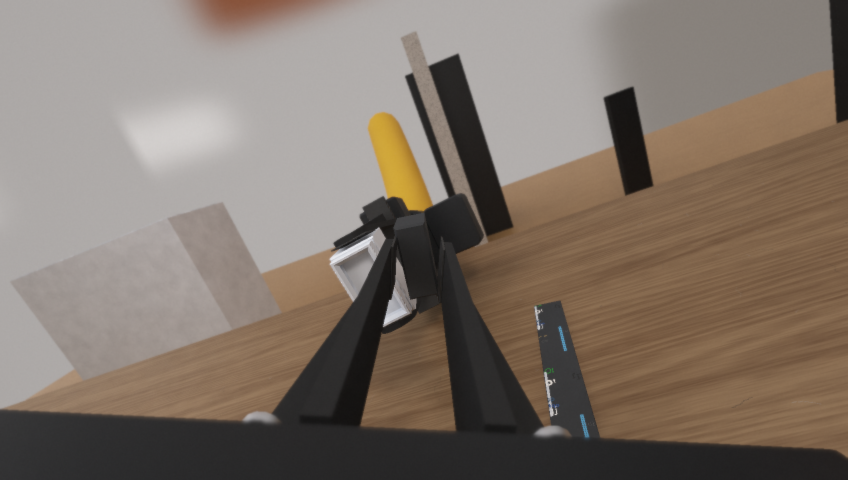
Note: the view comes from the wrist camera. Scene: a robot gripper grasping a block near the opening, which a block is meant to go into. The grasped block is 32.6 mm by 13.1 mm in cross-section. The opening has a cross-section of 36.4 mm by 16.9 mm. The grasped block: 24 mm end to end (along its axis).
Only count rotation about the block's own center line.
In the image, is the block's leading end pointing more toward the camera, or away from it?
Away
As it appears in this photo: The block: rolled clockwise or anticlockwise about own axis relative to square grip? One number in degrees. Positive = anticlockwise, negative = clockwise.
15
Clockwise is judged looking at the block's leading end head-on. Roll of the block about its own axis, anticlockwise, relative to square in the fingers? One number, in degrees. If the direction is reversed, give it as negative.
-15
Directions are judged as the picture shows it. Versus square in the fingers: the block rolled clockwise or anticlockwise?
Anticlockwise
